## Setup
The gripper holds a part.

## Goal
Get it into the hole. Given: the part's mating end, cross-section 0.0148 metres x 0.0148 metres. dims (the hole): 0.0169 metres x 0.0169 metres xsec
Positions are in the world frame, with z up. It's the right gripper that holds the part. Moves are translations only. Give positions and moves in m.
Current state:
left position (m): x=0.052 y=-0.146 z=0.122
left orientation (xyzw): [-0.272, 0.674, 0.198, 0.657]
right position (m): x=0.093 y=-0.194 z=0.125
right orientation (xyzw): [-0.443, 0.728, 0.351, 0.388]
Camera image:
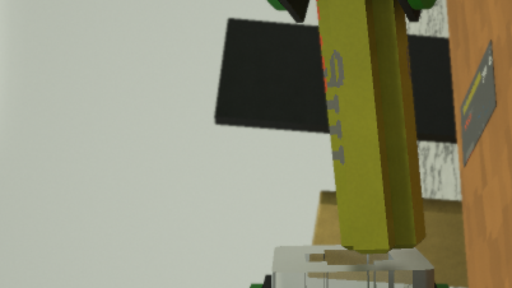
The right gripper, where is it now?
x=0.093 y=-0.194 z=0.125
